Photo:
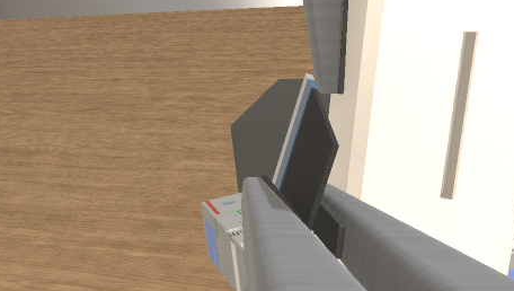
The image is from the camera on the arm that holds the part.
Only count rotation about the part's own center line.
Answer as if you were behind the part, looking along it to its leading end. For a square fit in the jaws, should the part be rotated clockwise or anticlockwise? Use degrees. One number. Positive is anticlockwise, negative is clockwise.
10
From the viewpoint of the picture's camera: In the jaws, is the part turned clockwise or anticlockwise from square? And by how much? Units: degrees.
Clockwise, 10 deg
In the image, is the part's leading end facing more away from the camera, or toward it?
Away
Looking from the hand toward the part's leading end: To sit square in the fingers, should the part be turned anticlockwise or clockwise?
Anticlockwise
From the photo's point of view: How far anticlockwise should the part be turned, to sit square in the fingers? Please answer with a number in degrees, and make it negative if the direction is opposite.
10
